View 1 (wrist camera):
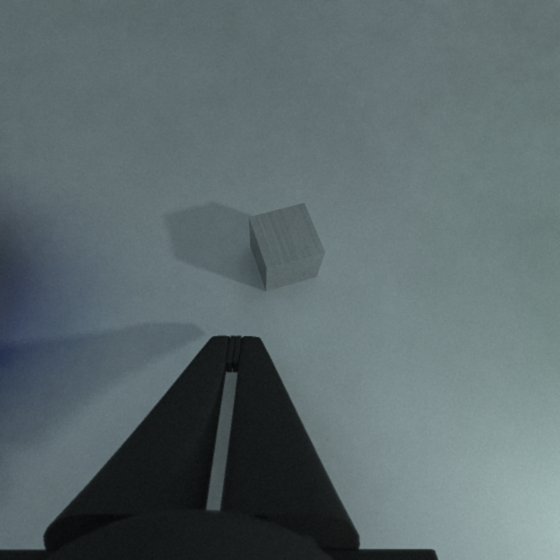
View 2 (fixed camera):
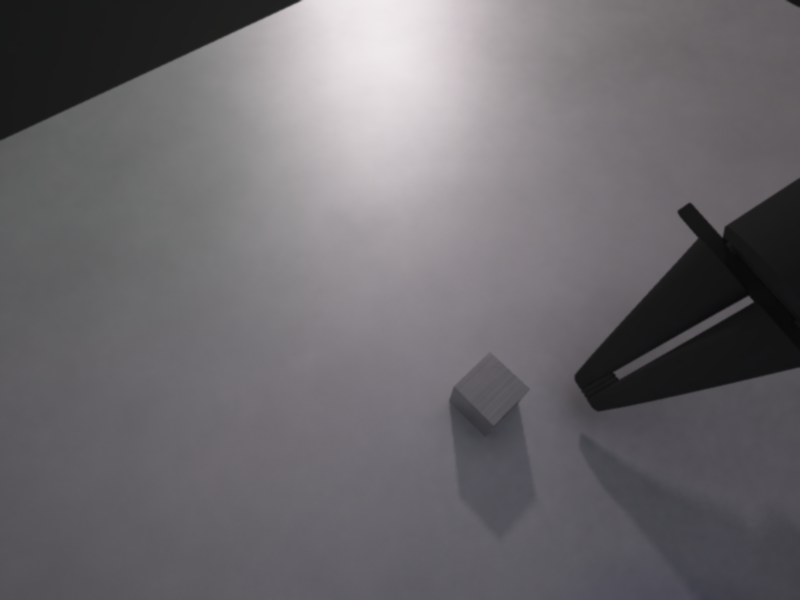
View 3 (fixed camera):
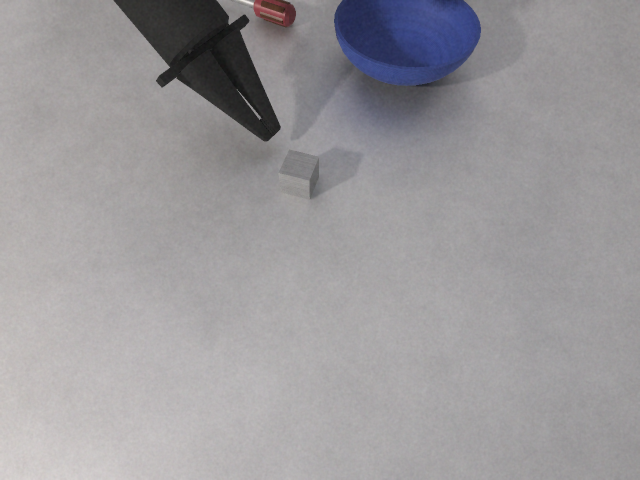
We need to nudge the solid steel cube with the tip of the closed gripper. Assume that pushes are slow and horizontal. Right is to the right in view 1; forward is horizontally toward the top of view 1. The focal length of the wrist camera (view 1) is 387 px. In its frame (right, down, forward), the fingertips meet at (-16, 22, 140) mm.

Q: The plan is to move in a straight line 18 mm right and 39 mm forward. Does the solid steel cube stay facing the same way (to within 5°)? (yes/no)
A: yes
